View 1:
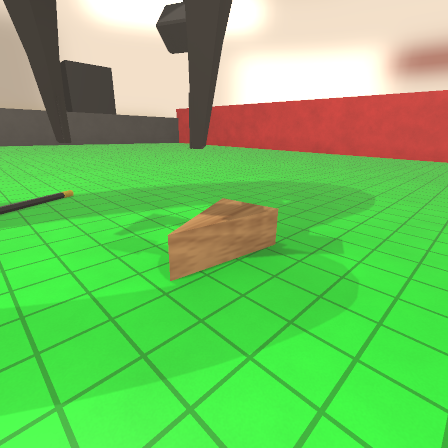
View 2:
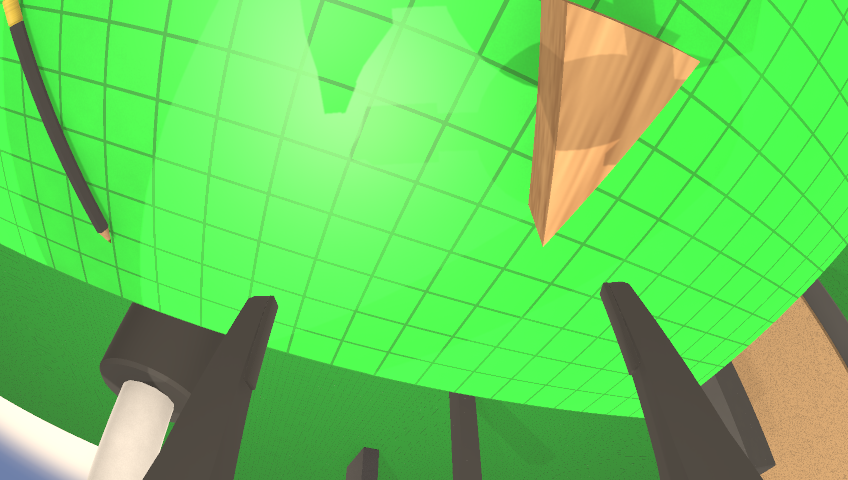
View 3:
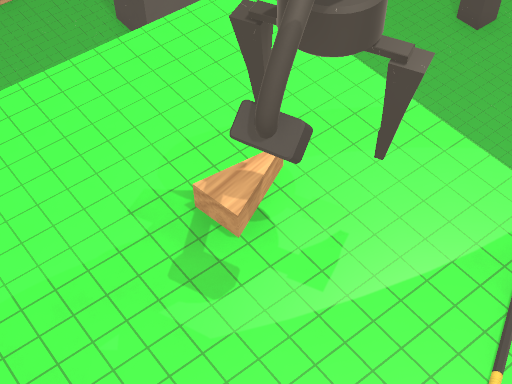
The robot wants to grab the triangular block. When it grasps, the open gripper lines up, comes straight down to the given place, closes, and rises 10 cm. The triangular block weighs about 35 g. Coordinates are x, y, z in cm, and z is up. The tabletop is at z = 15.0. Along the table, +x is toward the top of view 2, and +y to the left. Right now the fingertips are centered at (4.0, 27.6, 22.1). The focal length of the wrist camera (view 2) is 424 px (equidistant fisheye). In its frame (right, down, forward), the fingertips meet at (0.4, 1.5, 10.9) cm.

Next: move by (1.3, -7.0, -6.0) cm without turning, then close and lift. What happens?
It's held firmly, and lifts cleanly.

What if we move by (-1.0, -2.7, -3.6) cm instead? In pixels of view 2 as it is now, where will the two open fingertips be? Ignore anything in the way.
(386, 242) and (630, 233)
